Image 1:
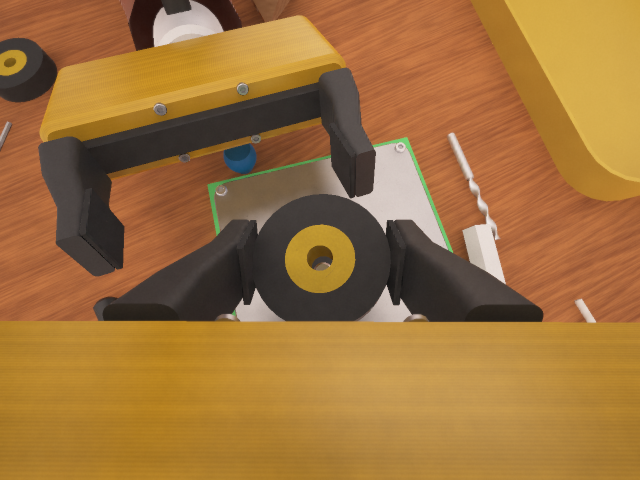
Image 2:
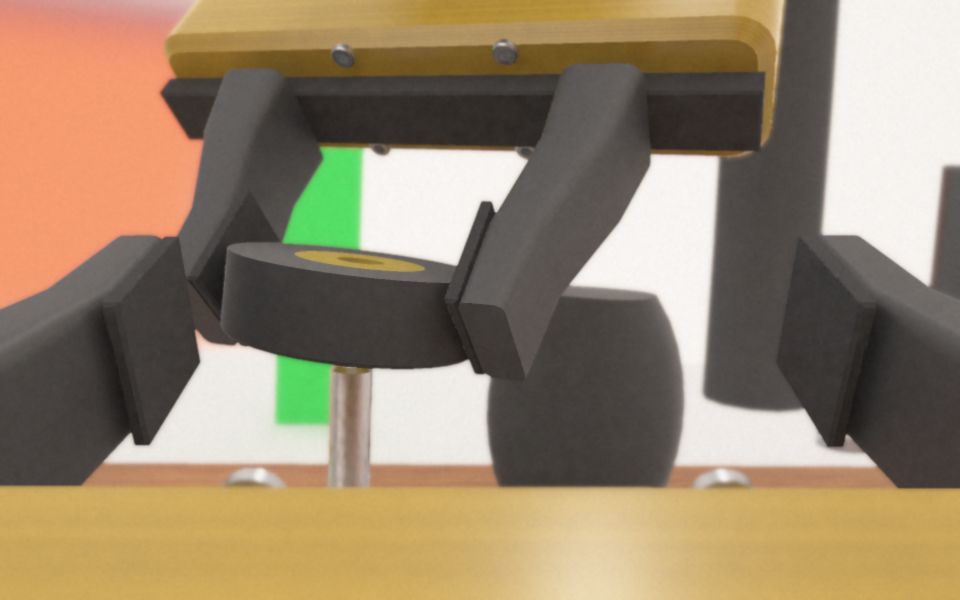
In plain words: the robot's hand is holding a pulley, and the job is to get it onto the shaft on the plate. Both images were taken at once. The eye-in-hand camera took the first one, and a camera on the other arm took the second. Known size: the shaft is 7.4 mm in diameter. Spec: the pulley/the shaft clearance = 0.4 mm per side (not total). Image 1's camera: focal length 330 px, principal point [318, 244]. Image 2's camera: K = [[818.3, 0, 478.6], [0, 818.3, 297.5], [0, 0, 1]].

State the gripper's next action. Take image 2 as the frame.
Swing the pulley's upper end 5° left, pivoting on its lower end. Then guide it straight on.
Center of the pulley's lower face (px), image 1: [323, 267]
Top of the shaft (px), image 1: [323, 271]
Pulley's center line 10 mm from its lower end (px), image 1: [320, 260]
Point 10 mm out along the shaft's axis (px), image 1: [323, 265]
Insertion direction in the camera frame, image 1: [0.01, 0.29, 0.96]
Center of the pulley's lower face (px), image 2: [351, 338]
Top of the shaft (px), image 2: [352, 364]
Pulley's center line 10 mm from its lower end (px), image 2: [358, 282]
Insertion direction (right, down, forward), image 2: [-0.05, 0.99, 0.11]
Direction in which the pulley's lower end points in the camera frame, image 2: [-0.13, 0.98, 0.13]
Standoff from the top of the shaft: 5 mm
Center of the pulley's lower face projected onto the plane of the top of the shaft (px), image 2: [351, 365]
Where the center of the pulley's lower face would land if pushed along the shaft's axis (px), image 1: [323, 270]
